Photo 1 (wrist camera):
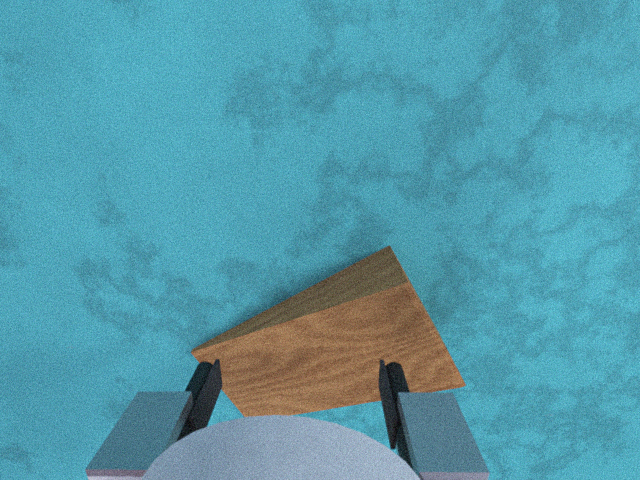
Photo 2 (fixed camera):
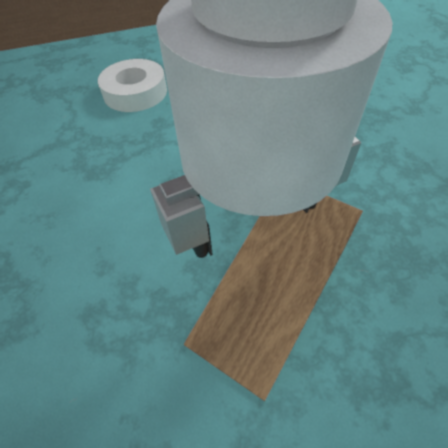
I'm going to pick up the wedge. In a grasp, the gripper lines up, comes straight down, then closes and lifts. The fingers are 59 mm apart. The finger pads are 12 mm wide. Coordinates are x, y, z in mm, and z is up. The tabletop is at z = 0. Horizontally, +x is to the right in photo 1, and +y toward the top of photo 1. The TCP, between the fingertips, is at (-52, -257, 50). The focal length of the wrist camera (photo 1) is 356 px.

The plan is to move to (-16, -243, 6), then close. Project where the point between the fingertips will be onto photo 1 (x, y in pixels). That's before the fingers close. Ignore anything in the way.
(381, 288)

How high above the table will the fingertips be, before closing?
6 mm

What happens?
A finger hits the wedge on the way in.

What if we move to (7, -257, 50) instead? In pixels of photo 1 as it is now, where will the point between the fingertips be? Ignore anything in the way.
(459, 373)

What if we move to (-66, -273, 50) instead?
(265, 407)
